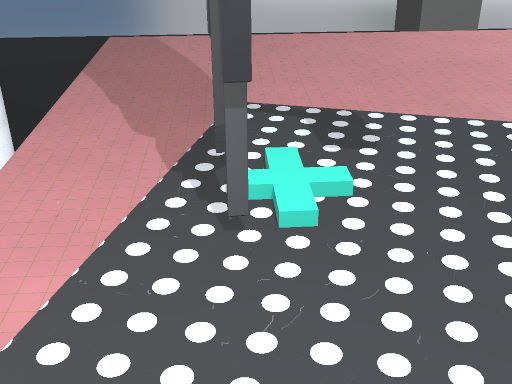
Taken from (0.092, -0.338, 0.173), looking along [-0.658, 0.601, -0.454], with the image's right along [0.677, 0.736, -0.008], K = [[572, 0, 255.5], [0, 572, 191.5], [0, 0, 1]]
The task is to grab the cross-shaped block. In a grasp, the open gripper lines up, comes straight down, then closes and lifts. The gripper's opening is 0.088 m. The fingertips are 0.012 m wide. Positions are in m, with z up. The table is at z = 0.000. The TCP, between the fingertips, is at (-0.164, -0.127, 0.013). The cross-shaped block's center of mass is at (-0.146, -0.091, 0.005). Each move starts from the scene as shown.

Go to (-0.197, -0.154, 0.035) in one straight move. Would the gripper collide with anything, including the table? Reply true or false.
false

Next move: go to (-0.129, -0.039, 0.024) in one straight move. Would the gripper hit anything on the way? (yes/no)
no

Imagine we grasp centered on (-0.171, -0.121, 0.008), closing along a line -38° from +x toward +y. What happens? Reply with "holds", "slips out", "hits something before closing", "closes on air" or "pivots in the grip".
holds

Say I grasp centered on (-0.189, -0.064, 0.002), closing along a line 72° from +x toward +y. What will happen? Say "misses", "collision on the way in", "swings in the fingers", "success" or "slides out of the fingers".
slides out of the fingers

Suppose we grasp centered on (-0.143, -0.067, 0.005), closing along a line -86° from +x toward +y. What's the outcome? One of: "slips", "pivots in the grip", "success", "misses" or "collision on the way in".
collision on the way in
